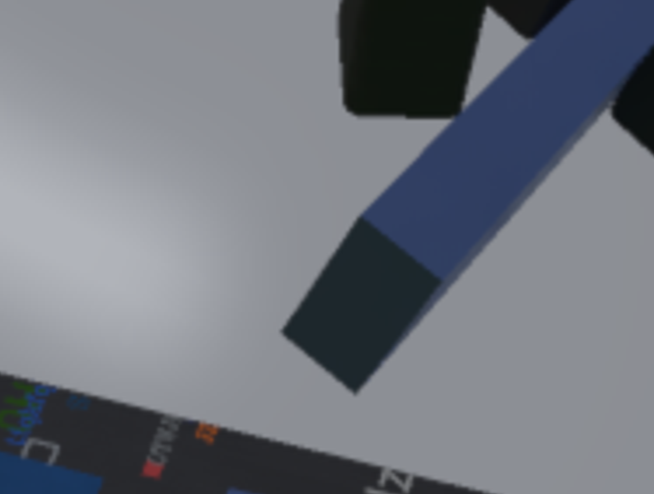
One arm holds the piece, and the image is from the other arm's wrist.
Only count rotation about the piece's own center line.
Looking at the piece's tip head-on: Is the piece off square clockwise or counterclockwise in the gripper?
clockwise
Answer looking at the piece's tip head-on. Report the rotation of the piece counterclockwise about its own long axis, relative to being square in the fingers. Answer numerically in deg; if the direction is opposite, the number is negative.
-6
